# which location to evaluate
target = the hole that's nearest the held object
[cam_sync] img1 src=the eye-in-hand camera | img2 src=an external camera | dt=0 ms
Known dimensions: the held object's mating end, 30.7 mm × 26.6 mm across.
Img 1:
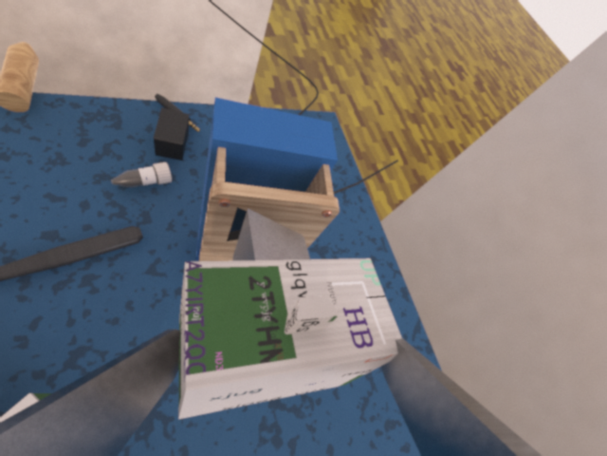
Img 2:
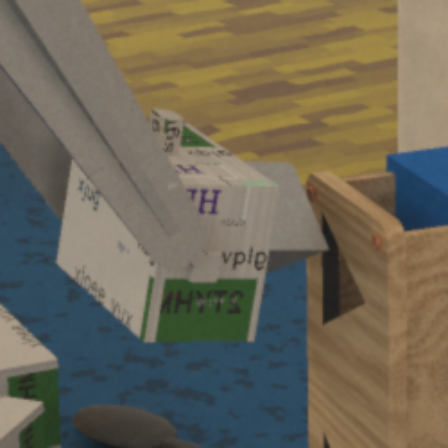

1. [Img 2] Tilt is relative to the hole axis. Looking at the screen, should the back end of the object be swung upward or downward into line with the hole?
downward

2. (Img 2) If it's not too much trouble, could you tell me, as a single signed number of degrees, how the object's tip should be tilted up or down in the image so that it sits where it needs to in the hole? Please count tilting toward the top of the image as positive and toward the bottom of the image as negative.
+8°

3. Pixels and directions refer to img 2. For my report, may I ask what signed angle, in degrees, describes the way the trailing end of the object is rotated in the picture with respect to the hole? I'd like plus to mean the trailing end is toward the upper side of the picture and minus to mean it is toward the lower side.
+8°

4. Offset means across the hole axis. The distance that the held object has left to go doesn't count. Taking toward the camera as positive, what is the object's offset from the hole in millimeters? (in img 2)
5.9 mm

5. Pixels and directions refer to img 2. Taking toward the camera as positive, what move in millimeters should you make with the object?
-5.9 mm

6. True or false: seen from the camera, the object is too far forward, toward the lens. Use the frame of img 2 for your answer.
True

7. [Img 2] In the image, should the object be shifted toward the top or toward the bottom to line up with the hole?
Toward the bottom

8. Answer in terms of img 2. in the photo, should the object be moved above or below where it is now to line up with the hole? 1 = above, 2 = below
2

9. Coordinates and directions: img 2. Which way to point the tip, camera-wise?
Toward the camera.

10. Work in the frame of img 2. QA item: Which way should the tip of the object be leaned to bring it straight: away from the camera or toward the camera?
The tip should be leaned 8° toward the camera.
